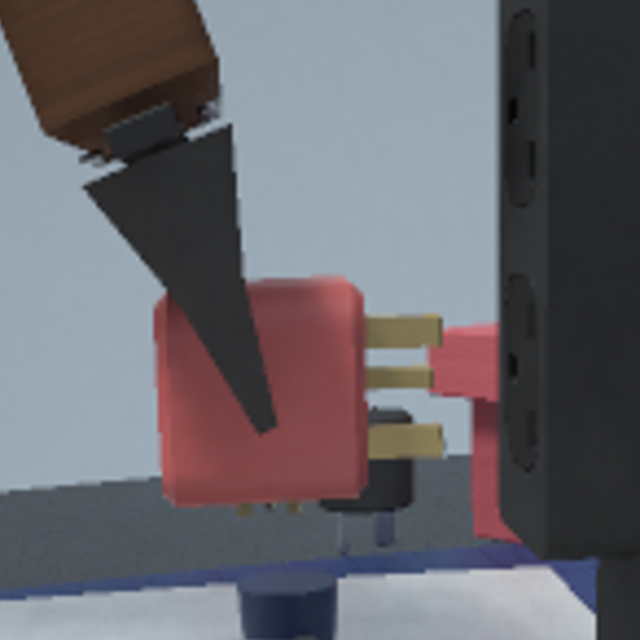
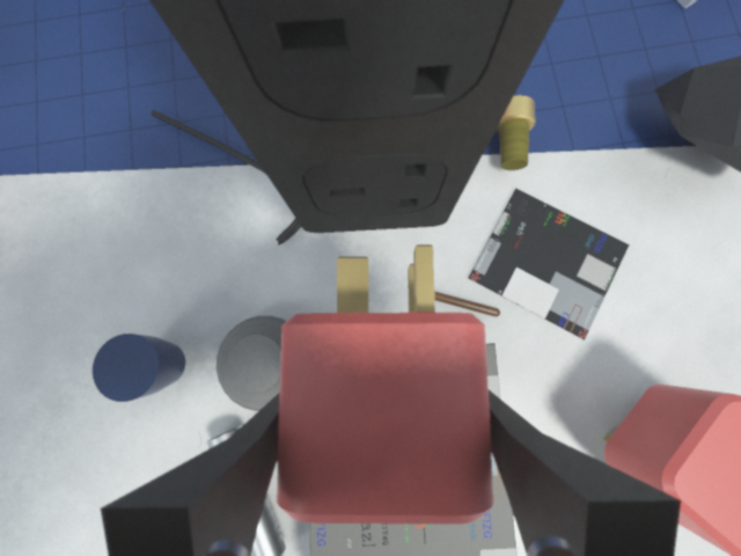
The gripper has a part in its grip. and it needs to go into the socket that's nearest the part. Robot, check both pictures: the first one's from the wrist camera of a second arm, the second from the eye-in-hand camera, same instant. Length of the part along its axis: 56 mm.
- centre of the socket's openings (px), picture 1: (520, 371)
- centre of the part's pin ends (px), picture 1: (436, 379)
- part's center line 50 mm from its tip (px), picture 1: (193, 390)
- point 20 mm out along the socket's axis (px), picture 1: (425, 373)
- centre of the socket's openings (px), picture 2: (375, 191)
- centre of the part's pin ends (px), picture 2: (382, 257)
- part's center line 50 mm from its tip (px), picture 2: (383, 461)
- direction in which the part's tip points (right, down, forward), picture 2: [0.00, -0.99, 0.16]
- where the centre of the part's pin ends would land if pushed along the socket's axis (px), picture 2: (378, 192)
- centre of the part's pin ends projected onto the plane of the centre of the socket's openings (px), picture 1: (521, 377)

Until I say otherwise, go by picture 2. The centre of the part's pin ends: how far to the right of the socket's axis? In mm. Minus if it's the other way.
+0.8

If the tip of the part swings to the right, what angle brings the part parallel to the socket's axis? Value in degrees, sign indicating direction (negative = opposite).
-3

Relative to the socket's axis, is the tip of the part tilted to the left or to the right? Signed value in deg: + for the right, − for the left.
+3

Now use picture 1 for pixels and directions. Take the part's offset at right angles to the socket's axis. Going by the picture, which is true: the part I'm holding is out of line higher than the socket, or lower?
lower

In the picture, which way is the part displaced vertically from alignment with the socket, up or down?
Down
